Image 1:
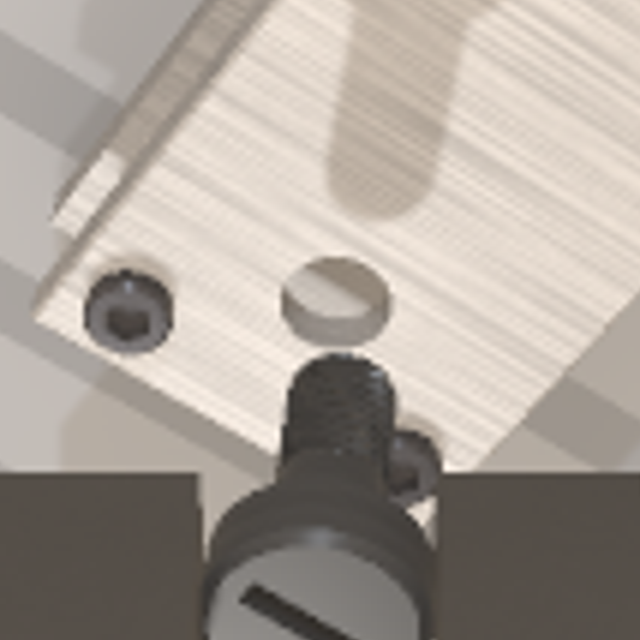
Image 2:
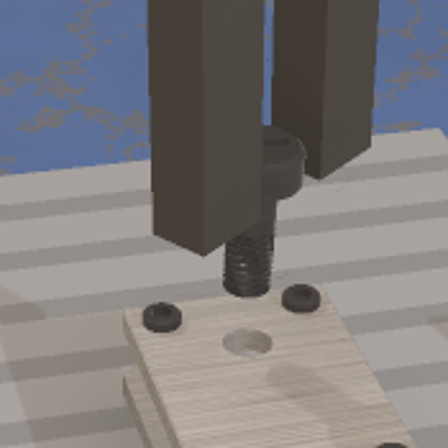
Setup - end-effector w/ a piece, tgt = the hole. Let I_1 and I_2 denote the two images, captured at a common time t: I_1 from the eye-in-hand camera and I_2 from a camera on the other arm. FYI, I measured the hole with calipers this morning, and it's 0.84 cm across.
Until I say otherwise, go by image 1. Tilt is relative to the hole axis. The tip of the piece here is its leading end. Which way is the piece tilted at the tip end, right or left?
Right
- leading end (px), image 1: (342, 395)
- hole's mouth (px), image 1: (336, 304)
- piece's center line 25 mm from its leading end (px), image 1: (314, 623)
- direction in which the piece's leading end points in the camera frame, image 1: [0.07, -0.58, 0.81]
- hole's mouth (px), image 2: (247, 342)
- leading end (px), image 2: (246, 286)
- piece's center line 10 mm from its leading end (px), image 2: (250, 232)
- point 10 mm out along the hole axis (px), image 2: (249, 292)
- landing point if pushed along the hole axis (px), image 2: (244, 344)
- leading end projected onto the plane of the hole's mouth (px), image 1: (347, 305)

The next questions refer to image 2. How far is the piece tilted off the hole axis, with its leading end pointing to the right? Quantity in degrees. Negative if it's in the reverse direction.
-2
